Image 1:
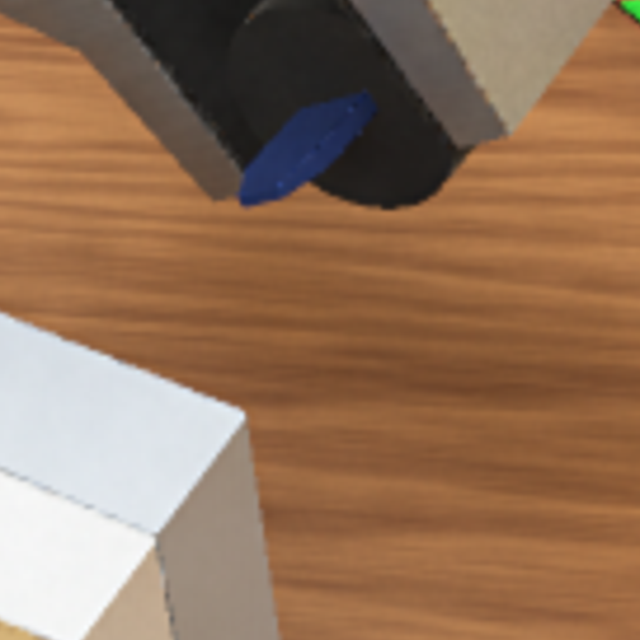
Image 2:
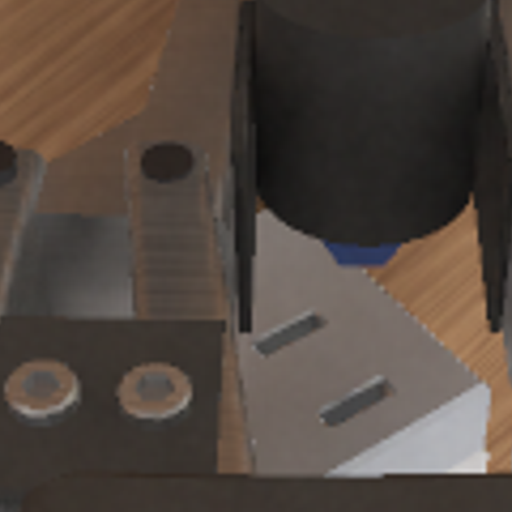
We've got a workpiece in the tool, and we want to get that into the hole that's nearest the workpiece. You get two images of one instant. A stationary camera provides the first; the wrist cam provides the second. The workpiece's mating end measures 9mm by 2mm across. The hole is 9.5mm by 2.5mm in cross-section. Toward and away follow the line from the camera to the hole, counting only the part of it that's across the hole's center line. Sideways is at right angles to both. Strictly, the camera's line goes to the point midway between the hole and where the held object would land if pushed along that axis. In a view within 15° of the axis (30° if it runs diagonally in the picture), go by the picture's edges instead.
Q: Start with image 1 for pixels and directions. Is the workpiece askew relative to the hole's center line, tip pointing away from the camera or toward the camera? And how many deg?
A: toward, 1 degree
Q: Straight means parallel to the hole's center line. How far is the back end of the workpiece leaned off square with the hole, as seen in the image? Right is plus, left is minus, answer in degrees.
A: 3°
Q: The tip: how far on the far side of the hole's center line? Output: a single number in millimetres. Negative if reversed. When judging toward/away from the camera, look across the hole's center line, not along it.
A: -0.1
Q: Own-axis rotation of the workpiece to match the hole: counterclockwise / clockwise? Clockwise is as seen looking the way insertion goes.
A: counterclockwise
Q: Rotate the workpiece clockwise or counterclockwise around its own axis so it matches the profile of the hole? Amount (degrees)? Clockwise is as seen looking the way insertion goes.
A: counterclockwise, 37 degrees
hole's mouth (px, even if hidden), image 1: (96, 403)
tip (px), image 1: (259, 198)
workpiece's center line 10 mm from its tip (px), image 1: (325, 124)
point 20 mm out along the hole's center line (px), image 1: (230, 233)
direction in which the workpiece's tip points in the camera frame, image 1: [-0.52, 0.62, -0.58]
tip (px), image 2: (361, 262)
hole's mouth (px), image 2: (356, 401)
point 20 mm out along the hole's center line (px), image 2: (360, 289)
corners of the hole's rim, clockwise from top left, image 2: (318, 413), (381, 377), (393, 390), (330, 425)
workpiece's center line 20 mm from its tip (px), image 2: (367, 118)
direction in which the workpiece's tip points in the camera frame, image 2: [-0.01, 0.87, 0.49]
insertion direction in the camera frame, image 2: [0.00, 0.84, 0.54]
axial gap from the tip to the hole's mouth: 24.4 mm
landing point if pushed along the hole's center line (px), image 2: (356, 401)
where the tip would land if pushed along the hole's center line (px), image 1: (96, 403)
